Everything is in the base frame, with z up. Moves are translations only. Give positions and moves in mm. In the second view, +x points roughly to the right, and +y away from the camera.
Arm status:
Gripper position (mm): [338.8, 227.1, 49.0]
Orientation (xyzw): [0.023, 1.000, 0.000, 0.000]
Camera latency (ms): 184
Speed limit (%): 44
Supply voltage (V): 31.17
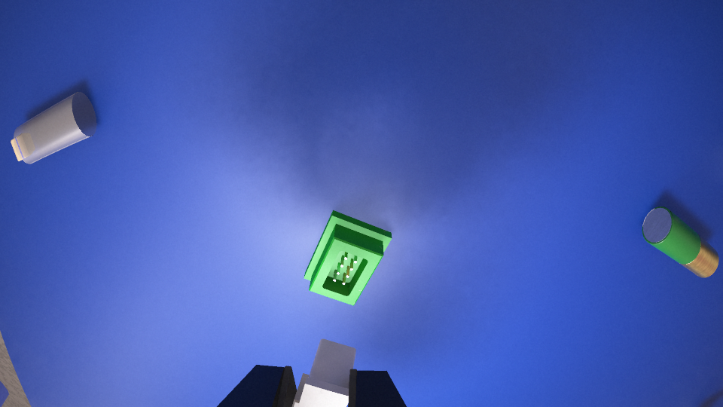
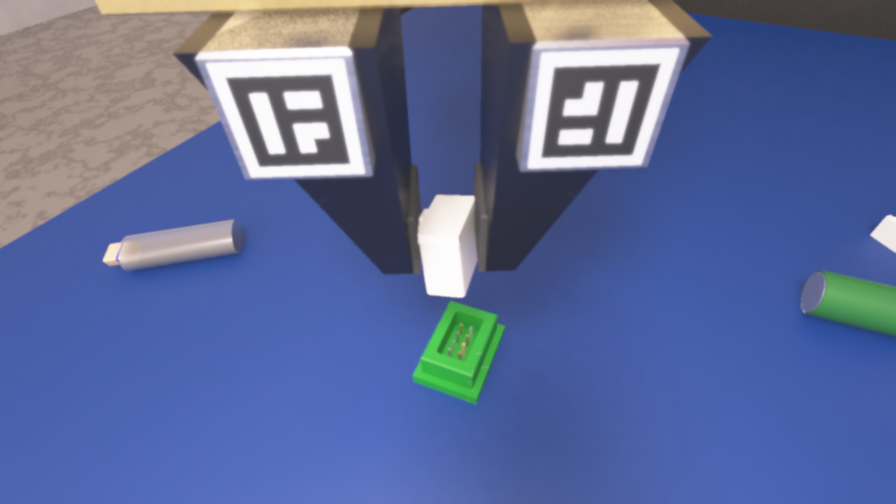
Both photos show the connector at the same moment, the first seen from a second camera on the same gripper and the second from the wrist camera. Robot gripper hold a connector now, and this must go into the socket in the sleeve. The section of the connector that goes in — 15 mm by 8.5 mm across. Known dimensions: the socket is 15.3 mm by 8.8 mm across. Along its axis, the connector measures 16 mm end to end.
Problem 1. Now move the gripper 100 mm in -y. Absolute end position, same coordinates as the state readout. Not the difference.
[338.8, 127.1, 49.0]

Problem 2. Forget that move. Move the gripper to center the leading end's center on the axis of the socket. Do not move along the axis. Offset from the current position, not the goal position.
[1.8, 4.0, 0.0]
